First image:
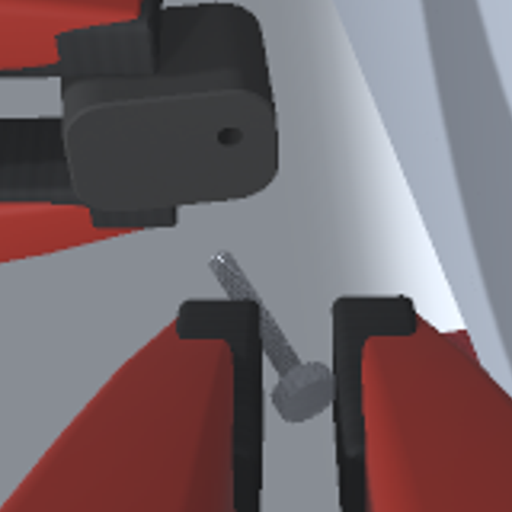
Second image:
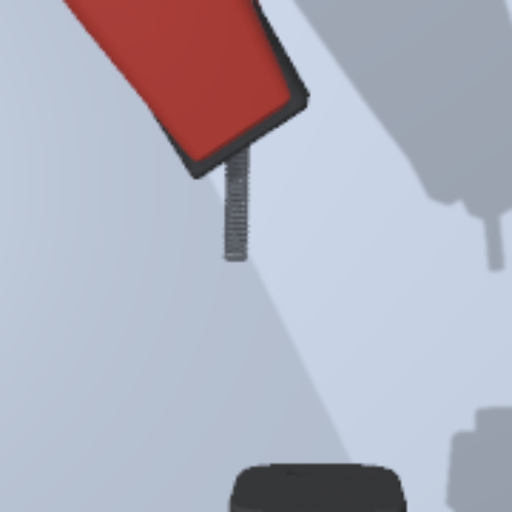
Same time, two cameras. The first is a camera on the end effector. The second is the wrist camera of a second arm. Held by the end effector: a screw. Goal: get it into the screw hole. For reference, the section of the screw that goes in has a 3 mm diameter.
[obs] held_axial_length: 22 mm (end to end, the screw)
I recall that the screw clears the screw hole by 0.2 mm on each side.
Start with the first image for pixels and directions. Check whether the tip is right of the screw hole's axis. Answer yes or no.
No
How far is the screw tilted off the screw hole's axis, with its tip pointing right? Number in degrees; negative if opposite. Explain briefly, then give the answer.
Tip at [219, 259]
20 mm back along its center line: [300, 385]
If it were straight, that would be at [237, 401]
The difference has a component of 65.0 px right
At about 9.24 px/mm, that's 65.0 / 9.24 = 7.0 mm
Its back end leans asin(7.0 / 20) = 20° that way, so its tip points left
Answer: -20
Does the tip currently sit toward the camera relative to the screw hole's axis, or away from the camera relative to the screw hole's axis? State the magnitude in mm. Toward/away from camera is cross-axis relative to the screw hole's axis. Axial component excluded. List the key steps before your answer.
The first image: tip at [219, 259], screw hole at [230, 136]
The second image: tip at [235, 258], screw hole at [298, 472]
Let g be the gap along the axis, d the offset away from the first image's camera, and s the offset to the right in the first image
s ≈ -3.3 mm
In the first image it looks 13.8 mm out along the axis: 0.71 g + 0.7 d + 0.01 s = 13.8
In the second image it looks -7.5 mm across the axis (right is positive): 1.0 d - 0.02 s = -7.5
Solving: g = 26.9 mm, d = -7.6 mm
Answer: Toward, 7.6 mm
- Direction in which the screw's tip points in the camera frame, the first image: [-0.47, -0.71, 0.53]
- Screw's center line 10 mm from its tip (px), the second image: [237, 176]
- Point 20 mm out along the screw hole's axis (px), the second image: [298, 314]
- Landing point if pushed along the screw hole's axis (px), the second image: [239, 478]
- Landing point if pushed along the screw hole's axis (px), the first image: [199, 98]
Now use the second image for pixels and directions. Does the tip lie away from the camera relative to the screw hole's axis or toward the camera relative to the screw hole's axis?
Toward
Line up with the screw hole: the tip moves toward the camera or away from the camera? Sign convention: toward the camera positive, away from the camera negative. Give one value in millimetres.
-3.3
